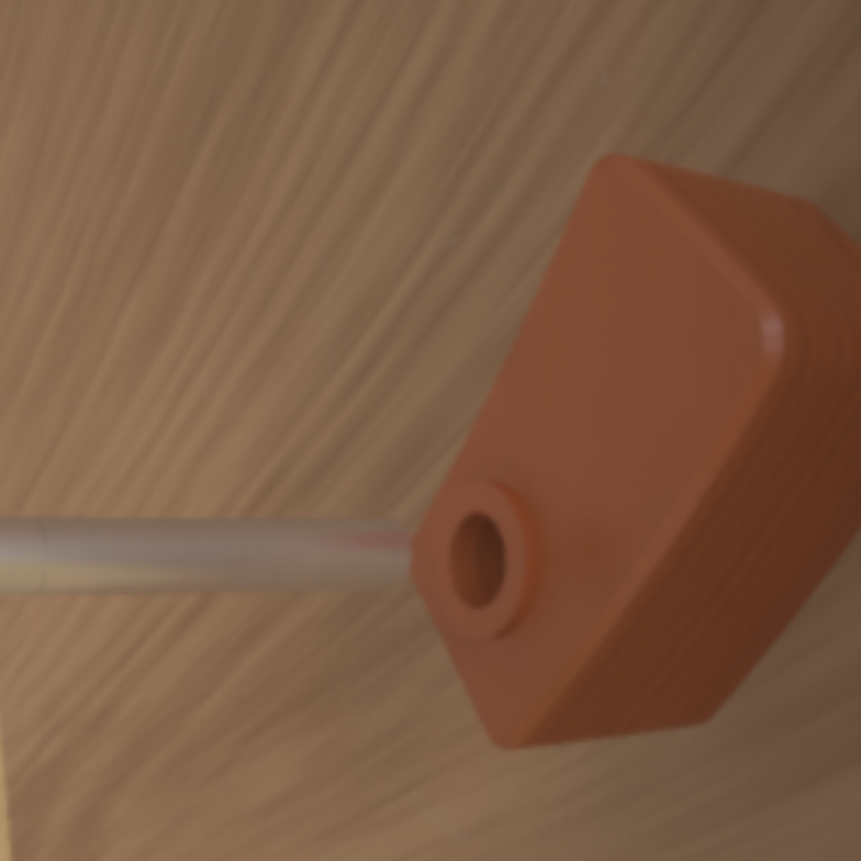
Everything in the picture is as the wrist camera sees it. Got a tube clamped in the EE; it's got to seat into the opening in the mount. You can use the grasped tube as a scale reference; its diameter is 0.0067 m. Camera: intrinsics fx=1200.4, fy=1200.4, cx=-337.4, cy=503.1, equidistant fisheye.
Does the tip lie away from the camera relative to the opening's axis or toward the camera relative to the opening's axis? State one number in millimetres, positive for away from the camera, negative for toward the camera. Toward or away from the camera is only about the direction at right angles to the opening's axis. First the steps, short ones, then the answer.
Tip at [391, 554], opening at [476, 560]
Gap along the axis ≈ 12.0 mm
Pushed straight in, it lands at [484, 552]
Its miss has a component of 7.1 px toward the camera
Scale that way ≈ 5.91 px/mm
Offset = 7.1 / 5.91 = 1.2 mm
Answer: -1.2
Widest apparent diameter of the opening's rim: 97 px
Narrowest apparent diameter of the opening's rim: 56 px
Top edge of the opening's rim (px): [476, 511]
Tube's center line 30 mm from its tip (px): [109, 556]
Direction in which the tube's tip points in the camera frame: [1.00, 0.01, 0.00]
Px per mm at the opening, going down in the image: 10.1
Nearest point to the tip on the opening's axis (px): [384, 562]
